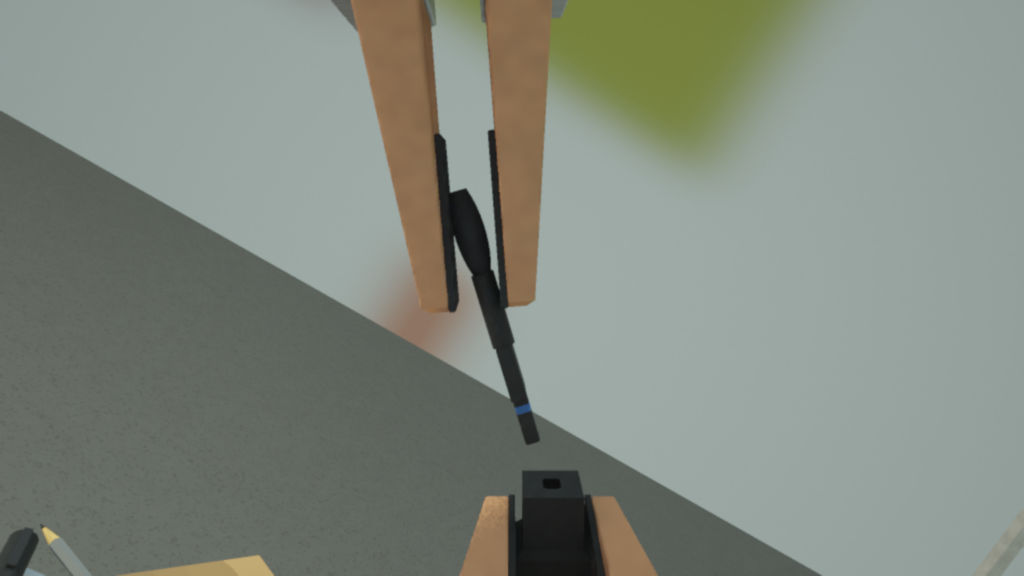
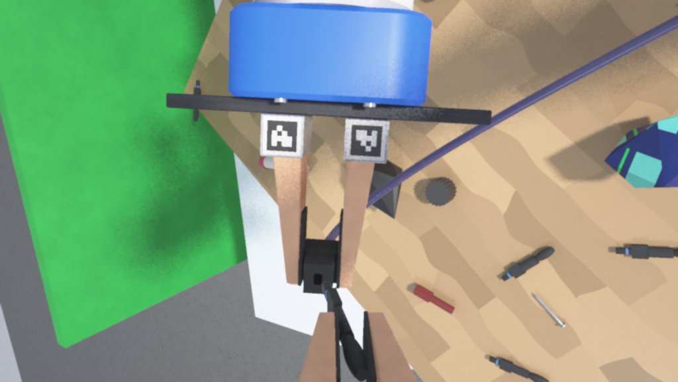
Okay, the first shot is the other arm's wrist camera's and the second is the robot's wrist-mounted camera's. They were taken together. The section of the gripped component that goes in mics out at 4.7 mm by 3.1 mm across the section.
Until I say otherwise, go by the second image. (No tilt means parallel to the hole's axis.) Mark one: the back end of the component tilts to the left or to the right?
right

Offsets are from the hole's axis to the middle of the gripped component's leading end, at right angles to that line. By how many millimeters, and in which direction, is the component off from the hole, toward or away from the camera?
4 mm toward the camera

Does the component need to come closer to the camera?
No.

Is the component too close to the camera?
Yes.

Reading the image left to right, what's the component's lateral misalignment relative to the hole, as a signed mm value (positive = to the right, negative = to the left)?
+4 mm
